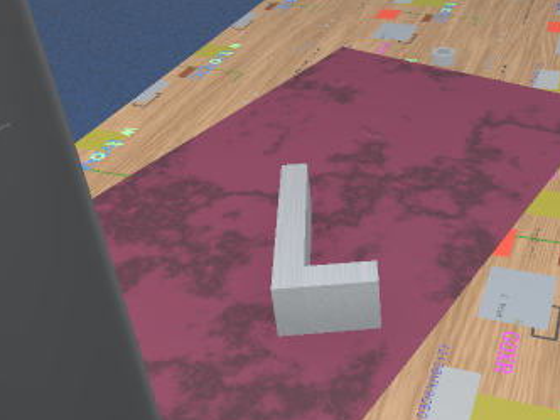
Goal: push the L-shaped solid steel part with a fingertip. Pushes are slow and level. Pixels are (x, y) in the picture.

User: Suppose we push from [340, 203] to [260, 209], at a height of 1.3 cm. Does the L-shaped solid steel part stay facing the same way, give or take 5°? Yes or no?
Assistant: No
